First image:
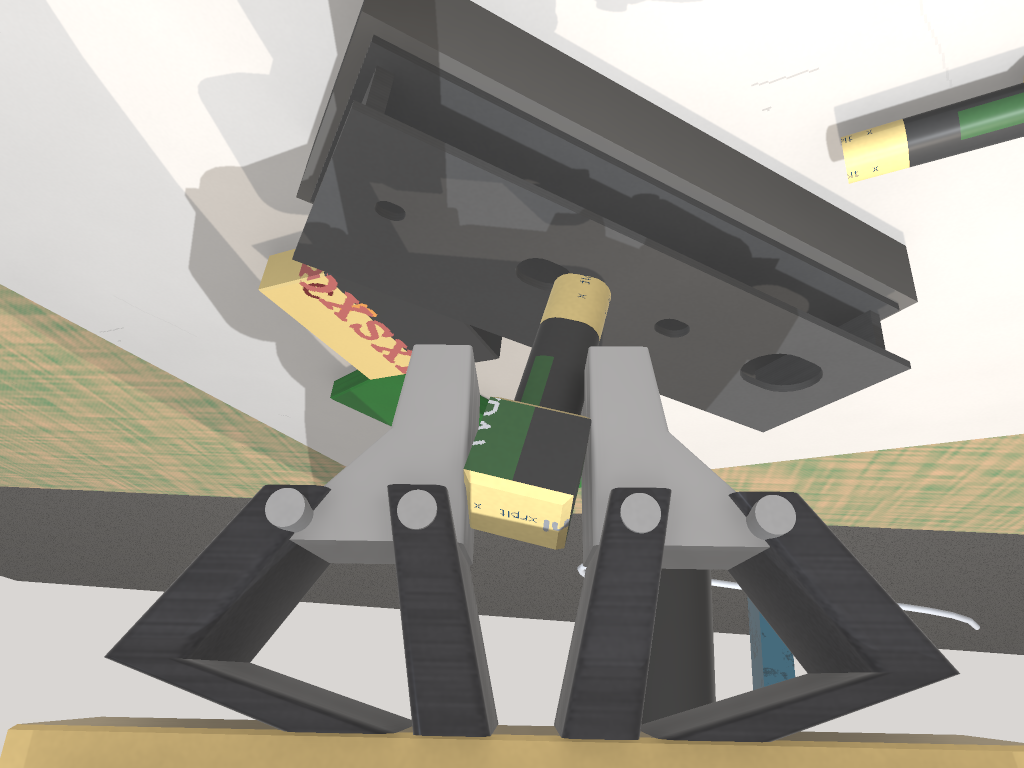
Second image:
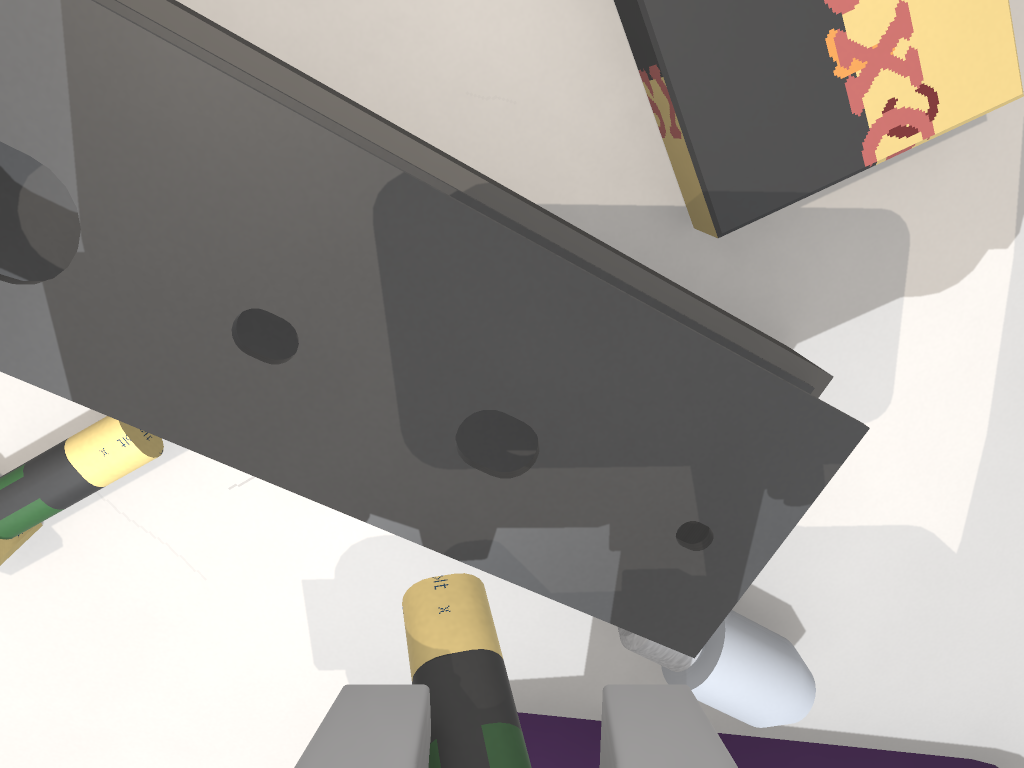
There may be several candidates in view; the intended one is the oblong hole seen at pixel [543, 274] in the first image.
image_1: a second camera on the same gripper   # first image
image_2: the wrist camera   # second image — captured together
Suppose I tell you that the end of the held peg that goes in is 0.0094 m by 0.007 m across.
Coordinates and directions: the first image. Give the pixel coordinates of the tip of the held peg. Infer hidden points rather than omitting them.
[581, 292]

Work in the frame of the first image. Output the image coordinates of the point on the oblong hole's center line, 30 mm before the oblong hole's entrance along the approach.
[529, 420]

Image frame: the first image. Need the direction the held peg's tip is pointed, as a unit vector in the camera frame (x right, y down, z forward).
[0.25, -0.74, 0.62]

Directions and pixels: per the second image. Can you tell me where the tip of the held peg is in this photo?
[444, 597]

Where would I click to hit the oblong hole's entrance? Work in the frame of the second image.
[497, 444]

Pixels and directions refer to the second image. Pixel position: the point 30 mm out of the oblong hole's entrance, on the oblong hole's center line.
[516, 597]

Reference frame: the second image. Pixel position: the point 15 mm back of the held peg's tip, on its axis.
[467, 718]

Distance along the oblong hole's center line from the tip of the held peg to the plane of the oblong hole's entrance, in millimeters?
12.7 mm

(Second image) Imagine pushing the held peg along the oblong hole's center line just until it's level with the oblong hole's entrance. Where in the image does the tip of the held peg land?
[446, 535]

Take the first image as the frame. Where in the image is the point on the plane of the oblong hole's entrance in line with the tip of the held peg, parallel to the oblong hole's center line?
[585, 230]

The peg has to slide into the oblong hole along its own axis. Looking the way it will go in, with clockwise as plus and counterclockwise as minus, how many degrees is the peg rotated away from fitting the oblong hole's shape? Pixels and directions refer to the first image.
-28.6°

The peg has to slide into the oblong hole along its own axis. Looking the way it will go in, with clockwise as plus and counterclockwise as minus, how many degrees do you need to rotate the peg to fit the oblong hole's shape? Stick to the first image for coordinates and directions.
+28.6°

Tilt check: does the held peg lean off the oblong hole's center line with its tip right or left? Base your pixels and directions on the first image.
Right

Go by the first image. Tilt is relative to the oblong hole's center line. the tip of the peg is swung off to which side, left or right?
right

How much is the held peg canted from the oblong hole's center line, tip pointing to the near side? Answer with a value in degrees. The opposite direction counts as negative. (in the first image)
-11.6

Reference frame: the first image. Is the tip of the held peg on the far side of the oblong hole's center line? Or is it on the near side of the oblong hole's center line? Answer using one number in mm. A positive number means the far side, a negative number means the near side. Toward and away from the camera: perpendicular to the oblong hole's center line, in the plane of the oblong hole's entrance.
-12.8

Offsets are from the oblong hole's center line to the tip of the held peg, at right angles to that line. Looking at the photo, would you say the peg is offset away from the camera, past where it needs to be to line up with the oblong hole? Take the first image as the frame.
No
